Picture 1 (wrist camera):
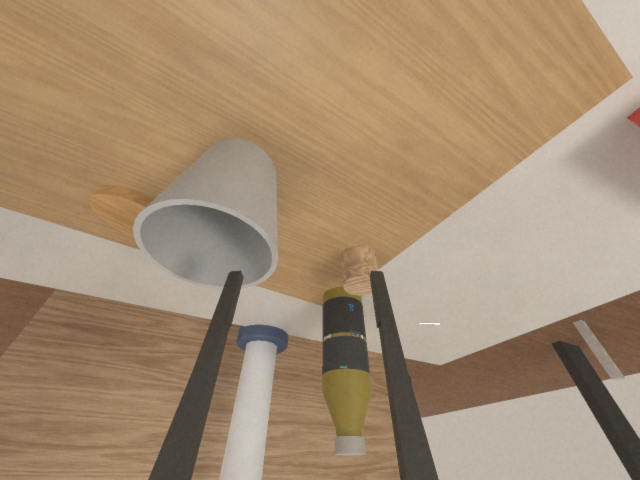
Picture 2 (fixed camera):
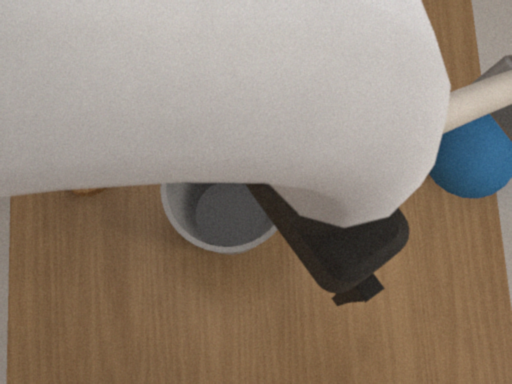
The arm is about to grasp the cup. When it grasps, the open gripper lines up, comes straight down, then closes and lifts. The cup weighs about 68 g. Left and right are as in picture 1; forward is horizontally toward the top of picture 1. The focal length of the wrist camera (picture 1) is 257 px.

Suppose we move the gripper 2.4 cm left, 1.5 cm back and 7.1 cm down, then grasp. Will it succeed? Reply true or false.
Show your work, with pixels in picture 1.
Open fingertips: (235, 205) and (323, 205)
Their height above the table: 4.1 cm
Way in: clear.
The fingers overlap it by 4.8 cm from their tips.
Width at the pads: 0.9 cm
Once gripped, the pads press on it about 5° from head-on.
Weight: about 68 g
Center of mass: (229, 203), 3.6 cm horizontally from the middle of where it's gripped
The pads can hold that.
Answer: true

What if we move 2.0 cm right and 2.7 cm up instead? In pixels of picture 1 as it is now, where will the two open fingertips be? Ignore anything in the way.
(275, 324) and (424, 324)
